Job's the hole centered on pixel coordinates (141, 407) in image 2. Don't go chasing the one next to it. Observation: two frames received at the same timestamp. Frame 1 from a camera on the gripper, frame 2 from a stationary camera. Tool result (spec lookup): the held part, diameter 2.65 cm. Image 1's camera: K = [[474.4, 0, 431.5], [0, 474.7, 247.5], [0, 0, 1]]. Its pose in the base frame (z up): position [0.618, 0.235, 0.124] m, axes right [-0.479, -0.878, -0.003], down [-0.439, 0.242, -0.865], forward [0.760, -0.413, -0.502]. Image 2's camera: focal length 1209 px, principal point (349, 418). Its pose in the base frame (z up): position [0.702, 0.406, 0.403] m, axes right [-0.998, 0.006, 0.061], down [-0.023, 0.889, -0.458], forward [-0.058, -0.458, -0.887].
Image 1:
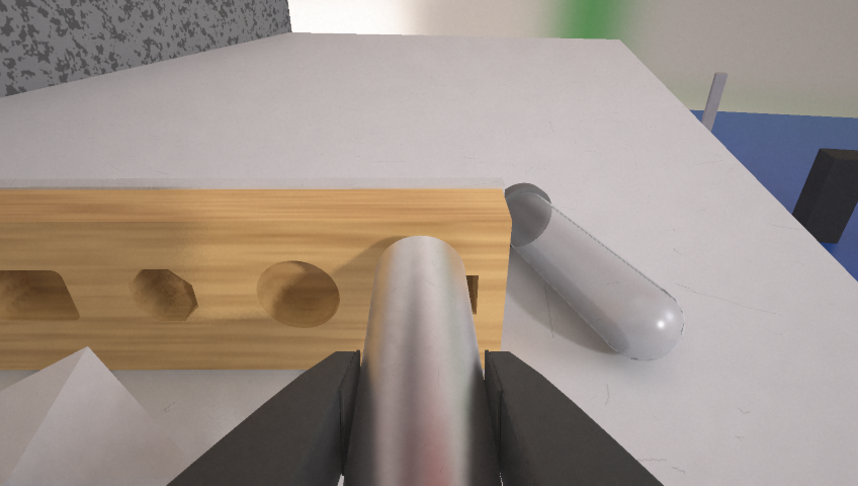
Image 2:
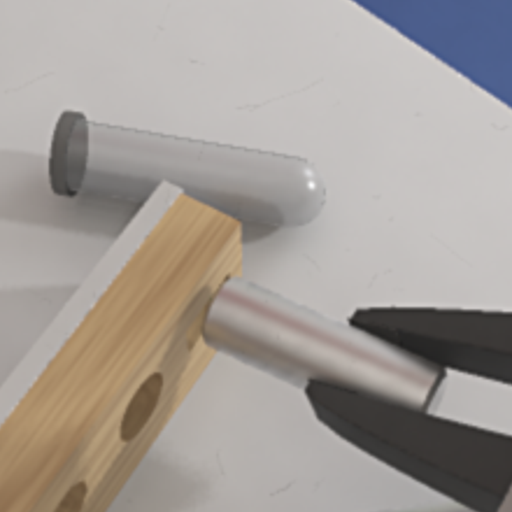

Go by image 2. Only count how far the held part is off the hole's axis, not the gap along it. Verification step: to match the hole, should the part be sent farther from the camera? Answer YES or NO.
NO
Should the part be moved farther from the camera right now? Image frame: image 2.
No
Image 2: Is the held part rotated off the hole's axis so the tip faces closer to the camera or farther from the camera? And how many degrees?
Farther, 1°
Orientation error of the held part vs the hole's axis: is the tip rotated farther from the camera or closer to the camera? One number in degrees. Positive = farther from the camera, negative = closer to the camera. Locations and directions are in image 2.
1
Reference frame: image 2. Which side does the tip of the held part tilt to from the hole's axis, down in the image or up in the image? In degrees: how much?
Down, 2°
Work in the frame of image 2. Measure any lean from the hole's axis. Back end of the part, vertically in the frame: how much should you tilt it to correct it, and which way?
2°, down
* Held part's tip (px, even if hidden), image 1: (420, 272)
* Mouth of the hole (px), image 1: (298, 295)
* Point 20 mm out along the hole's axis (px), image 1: (281, 336)
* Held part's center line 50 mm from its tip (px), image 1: (421, 397)
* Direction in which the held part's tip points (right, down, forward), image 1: [-0.03, -0.47, 0.88]
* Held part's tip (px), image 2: (218, 309)
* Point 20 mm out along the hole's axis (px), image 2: (191, 433)
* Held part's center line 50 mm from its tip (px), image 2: (347, 367)
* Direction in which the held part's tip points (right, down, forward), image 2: [-0.89, -0.41, 0.19]
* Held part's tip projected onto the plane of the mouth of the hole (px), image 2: (201, 300)
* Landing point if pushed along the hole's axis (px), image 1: (420, 260)
